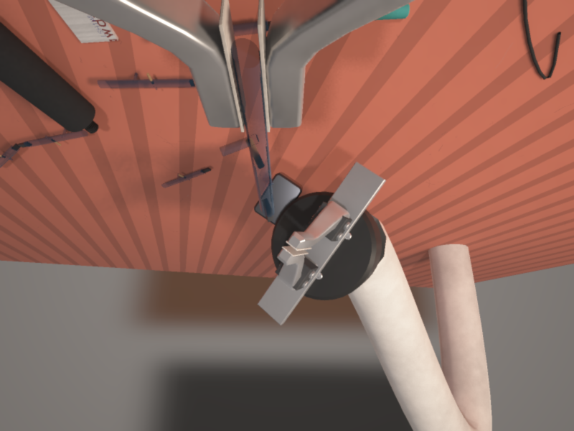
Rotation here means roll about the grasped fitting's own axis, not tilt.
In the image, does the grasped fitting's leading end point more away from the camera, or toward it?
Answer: away

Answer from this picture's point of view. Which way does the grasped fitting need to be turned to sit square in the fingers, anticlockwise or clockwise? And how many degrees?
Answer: 24° clockwise

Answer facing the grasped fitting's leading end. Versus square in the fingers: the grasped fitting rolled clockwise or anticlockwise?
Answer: clockwise

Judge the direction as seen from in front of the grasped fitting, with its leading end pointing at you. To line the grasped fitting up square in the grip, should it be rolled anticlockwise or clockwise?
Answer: anticlockwise
